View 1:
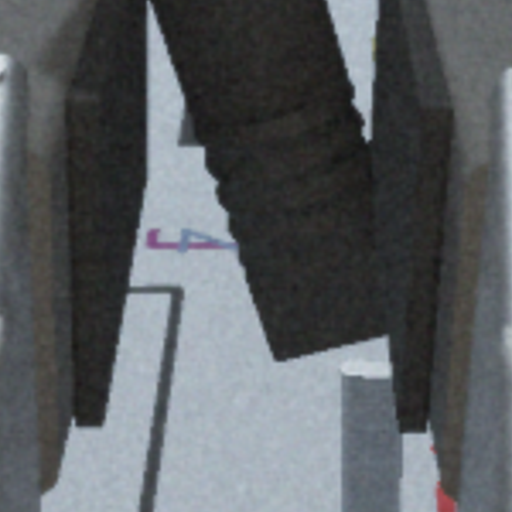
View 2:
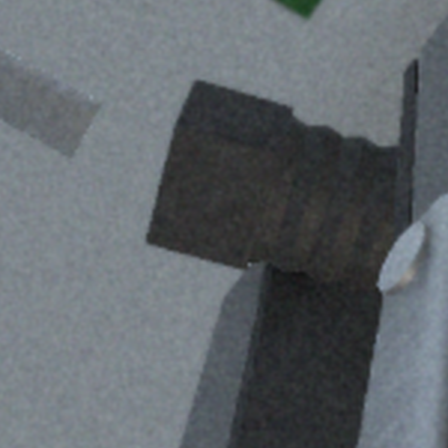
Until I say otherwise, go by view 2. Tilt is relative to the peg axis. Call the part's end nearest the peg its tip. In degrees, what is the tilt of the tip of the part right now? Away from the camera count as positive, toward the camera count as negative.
+7°

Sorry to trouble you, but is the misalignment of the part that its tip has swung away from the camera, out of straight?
Yes

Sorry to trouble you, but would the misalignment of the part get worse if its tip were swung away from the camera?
Yes

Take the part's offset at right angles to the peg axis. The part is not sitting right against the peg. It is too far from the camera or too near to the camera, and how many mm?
Too near to the camera, by 3.3 mm.

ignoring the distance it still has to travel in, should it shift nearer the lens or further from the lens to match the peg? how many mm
further from the lens, 3.3 mm

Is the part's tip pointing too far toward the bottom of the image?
Yes

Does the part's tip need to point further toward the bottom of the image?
No

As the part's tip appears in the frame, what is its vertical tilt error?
Tip tilted down

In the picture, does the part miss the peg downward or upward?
It misses upward in the picture.

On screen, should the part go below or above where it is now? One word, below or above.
below
